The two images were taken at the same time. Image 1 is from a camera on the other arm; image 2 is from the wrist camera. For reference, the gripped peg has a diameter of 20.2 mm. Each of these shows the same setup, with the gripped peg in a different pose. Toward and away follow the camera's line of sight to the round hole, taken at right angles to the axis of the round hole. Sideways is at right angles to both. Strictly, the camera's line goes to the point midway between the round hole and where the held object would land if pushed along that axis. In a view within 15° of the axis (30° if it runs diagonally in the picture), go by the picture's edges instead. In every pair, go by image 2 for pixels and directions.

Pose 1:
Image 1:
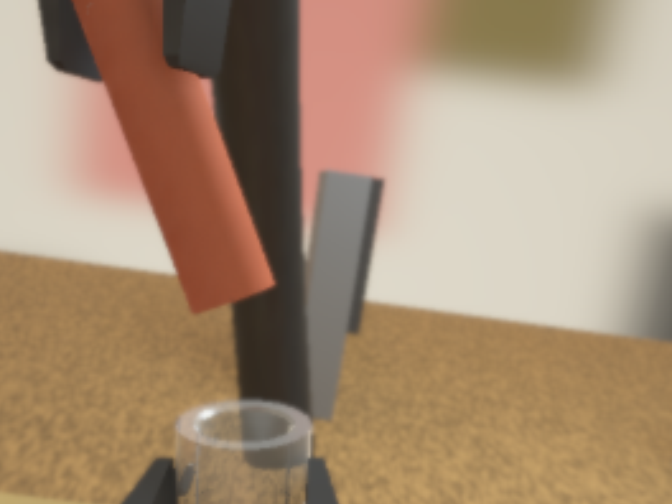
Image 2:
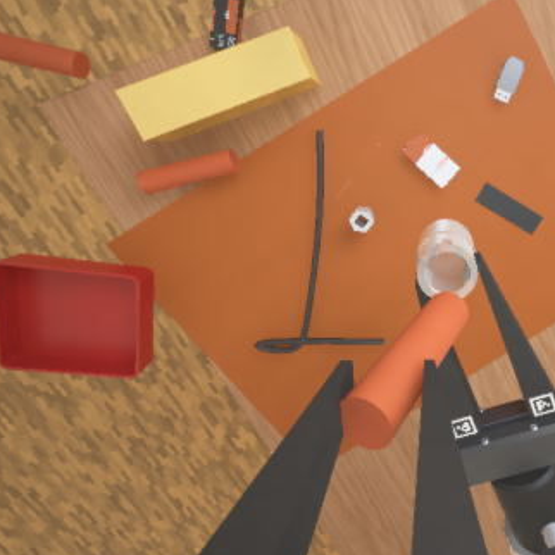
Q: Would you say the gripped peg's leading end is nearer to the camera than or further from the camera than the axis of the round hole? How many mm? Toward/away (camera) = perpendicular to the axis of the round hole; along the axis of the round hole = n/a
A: further, 7.3 mm

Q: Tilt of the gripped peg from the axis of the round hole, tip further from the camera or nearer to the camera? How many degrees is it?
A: nearer, 4°

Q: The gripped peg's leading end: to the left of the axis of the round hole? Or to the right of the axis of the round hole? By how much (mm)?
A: left, 0.5 mm

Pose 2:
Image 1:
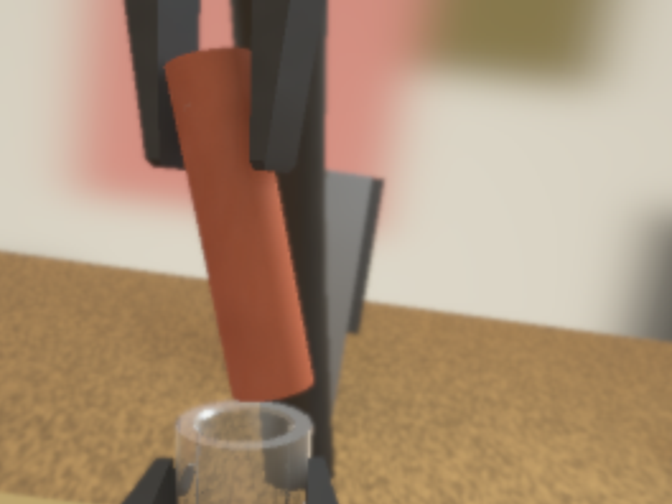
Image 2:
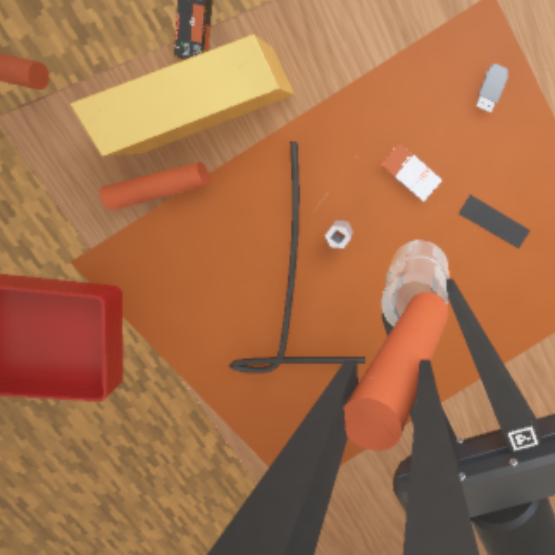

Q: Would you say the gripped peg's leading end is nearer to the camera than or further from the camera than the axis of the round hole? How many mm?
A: nearer, 1.5 mm

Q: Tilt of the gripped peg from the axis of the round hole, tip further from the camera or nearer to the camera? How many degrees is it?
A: nearer, 4°

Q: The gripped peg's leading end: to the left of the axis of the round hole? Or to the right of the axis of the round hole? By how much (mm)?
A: right, 7.0 mm

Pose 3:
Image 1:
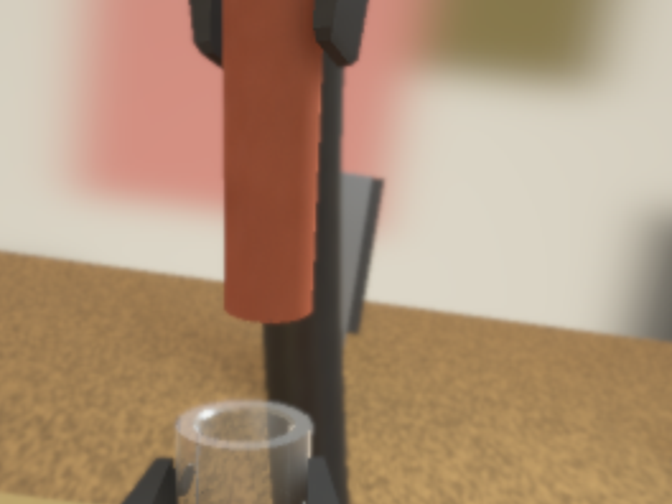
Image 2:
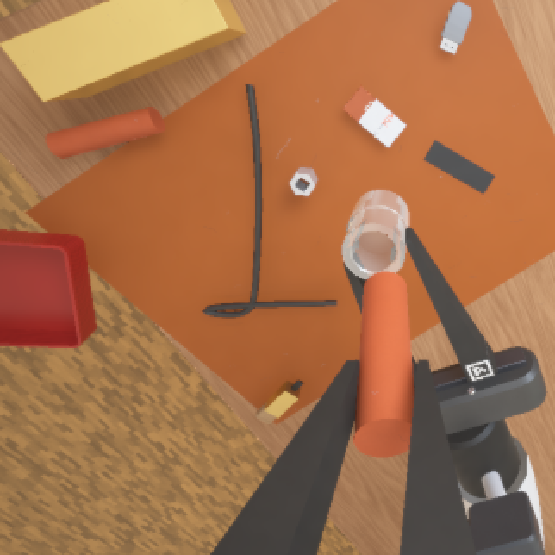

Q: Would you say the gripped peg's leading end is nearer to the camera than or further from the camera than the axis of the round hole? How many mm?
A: further, 3.4 mm

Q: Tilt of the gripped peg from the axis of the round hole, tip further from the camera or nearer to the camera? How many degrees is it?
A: nearer, 8°

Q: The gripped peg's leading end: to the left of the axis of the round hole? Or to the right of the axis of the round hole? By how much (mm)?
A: right, 8.5 mm

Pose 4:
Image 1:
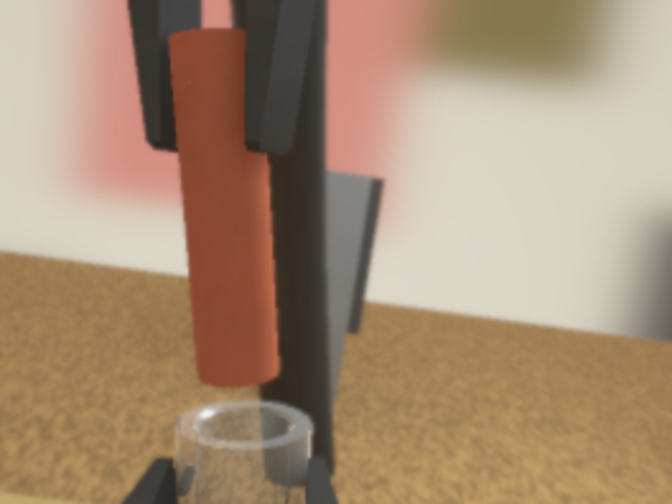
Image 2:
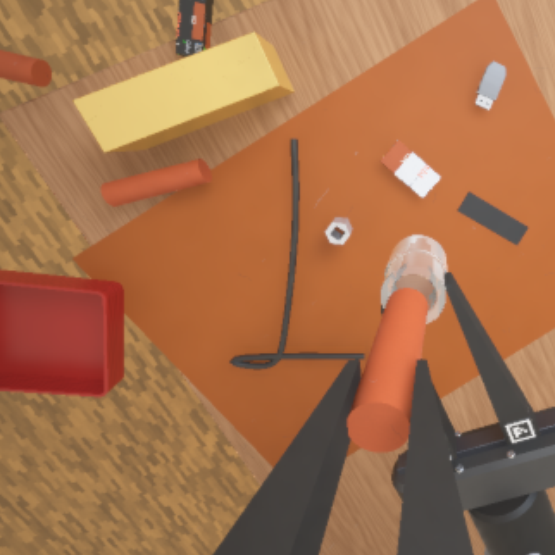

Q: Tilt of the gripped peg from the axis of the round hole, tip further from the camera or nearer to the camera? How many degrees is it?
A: nearer, 6°

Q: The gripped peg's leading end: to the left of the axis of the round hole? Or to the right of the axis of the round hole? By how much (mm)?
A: left, 2.0 mm

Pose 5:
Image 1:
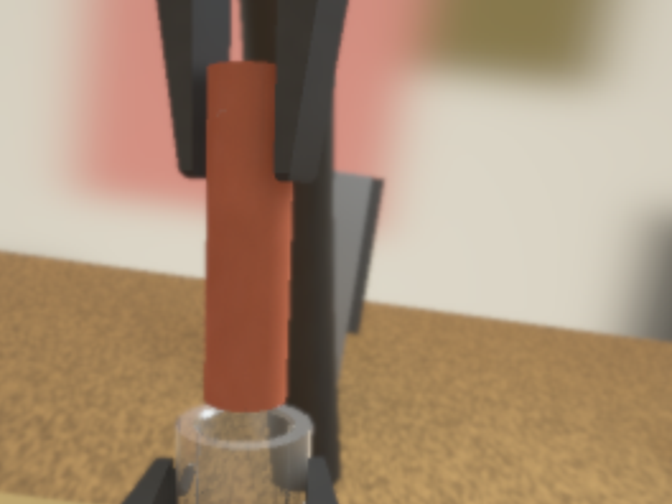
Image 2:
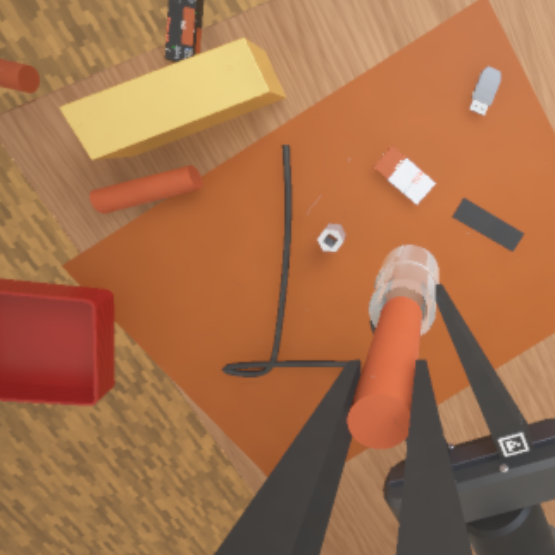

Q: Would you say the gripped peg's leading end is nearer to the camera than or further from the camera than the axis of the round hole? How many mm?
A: 0.0 mm

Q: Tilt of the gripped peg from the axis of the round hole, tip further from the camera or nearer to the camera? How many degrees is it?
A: 0°

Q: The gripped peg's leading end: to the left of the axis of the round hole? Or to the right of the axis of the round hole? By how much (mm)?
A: 0.0 mm

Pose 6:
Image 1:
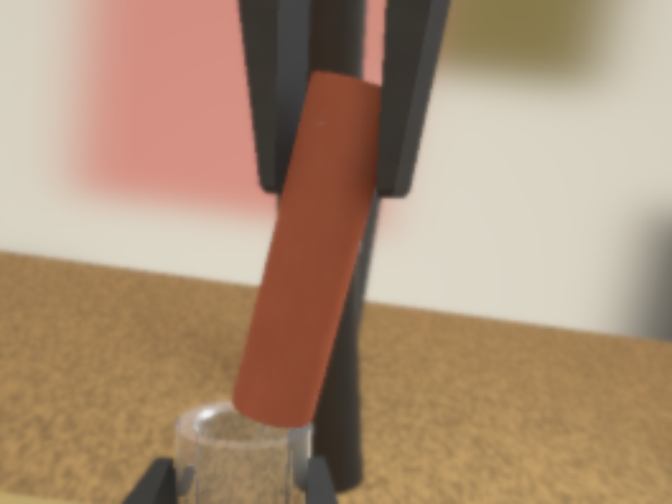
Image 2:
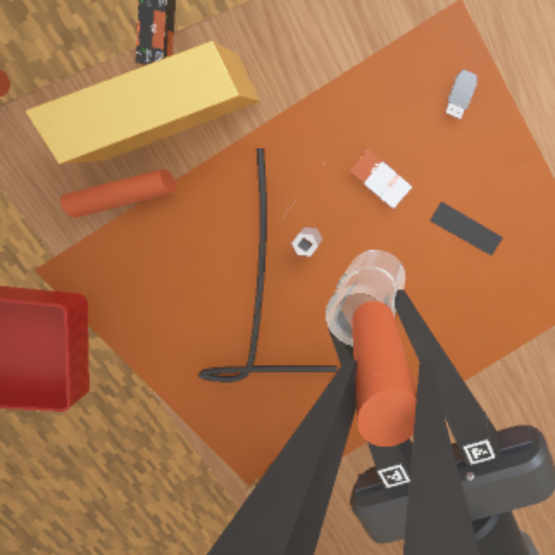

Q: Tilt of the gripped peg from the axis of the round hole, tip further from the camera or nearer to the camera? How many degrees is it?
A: further, 6°

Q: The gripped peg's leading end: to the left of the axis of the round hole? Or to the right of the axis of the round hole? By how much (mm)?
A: right, 6.8 mm
